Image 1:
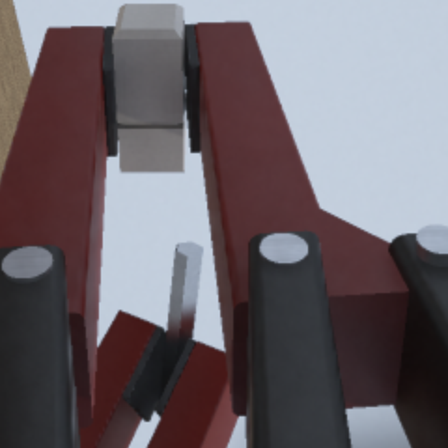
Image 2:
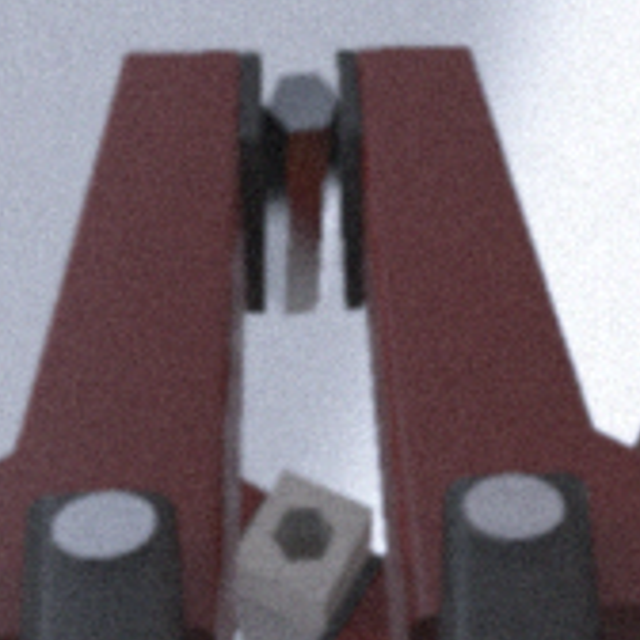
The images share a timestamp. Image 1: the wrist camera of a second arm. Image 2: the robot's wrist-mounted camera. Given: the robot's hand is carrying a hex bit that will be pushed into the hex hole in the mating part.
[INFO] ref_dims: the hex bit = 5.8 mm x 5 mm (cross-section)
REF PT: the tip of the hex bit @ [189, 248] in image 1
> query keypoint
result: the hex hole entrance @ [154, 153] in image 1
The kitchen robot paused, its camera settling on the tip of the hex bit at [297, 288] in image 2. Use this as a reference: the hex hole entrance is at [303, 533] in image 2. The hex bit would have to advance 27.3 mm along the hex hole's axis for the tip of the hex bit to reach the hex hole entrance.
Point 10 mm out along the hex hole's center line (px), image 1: [156, 204]
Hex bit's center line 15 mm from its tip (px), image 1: [182, 317]
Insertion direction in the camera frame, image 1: [0.02, -0.88, -0.47]
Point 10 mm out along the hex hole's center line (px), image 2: [302, 487]
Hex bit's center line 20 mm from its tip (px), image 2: [300, 190]
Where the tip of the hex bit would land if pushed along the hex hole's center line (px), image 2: [302, 434]
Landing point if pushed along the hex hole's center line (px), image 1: [187, 121]
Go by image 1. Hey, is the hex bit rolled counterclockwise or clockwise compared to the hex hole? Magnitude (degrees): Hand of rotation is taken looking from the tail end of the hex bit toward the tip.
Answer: 7 degrees counterclockwise
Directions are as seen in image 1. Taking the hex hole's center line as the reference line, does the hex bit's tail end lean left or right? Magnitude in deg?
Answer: 6 degrees left
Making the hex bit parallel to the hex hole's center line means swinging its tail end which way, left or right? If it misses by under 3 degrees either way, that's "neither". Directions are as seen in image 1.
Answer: Right
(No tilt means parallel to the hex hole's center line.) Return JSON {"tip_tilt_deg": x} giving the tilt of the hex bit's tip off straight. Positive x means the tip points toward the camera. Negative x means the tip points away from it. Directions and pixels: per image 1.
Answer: {"tip_tilt_deg": -7}
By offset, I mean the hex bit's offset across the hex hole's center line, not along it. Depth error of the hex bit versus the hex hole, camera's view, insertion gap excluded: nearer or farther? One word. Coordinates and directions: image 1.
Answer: farther
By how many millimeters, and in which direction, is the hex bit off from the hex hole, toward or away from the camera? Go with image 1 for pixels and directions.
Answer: 9.1 mm away from the camera
